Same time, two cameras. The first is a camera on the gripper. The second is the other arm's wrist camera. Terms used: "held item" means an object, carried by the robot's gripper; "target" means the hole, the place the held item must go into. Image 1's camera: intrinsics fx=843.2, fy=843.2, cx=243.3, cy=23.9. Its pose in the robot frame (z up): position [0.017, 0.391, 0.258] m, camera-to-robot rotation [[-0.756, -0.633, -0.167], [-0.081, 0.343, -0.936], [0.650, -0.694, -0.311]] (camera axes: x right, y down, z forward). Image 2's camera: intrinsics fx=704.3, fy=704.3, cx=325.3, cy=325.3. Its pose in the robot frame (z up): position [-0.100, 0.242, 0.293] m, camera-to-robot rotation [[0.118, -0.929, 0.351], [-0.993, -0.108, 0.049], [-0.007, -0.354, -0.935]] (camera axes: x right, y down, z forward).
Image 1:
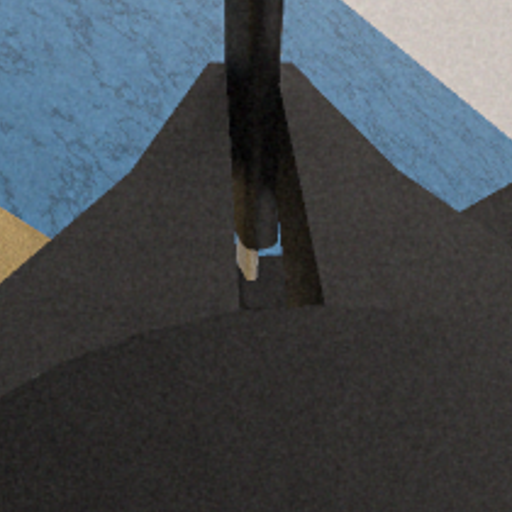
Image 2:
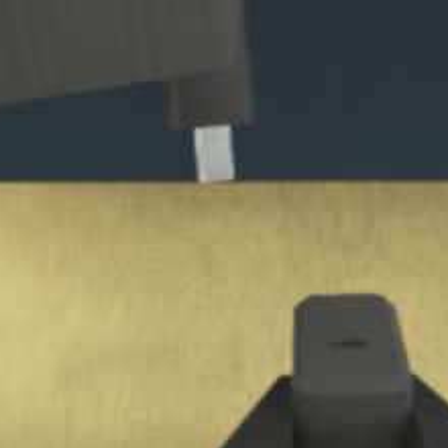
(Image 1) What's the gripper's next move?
Turn the object 18° clockwise, as seen from its back end. Shift the object 16.0 mm to the right and 25.3 mm away from the viewer. Then push it straight in.
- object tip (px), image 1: [247, 268]
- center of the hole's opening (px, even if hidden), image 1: [332, 280]
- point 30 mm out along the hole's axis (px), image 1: [341, 158]
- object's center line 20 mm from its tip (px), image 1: [249, 170]
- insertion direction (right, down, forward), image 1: [-0.02, 0.91, 0.41]
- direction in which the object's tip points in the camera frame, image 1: [-0.02, 0.91, 0.41]
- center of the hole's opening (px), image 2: [348, 342]
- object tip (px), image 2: [216, 179]
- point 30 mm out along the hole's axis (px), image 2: [351, 173]
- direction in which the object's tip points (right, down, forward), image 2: [0.00, 0.87, 0.49]
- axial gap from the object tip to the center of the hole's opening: 23.1 mm
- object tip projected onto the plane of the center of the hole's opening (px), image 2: [225, 294]
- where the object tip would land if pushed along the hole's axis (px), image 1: [244, 369]
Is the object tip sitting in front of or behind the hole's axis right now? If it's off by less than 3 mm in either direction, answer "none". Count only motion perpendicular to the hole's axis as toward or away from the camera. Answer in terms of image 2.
behind
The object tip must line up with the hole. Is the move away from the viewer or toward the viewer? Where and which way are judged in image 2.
toward
